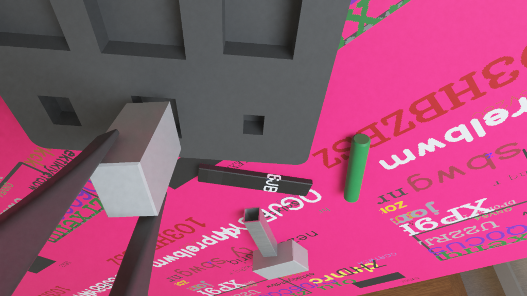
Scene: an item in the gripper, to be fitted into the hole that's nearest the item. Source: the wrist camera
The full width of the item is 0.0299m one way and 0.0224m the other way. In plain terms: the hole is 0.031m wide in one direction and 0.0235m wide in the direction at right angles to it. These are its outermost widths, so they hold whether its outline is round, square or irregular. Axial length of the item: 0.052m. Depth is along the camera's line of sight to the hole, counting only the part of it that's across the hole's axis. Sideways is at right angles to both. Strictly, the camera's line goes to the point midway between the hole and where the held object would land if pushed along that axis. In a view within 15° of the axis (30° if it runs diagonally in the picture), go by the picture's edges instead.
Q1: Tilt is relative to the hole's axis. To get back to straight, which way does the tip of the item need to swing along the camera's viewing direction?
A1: Toward the camera

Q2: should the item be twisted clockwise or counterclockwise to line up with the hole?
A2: clockwise

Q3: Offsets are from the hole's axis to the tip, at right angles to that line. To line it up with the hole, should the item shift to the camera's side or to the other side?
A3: the other side

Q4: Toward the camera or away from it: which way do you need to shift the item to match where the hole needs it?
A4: Away

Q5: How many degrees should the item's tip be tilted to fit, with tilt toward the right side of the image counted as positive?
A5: -4°

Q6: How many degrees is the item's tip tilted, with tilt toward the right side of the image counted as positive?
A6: 4°

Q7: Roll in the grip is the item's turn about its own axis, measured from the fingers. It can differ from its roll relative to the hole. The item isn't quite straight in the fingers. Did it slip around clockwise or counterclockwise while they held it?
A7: It slipped around clockwise, 19 degrees.

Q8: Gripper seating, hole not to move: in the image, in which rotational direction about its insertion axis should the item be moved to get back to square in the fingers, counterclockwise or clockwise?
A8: Counterclockwise
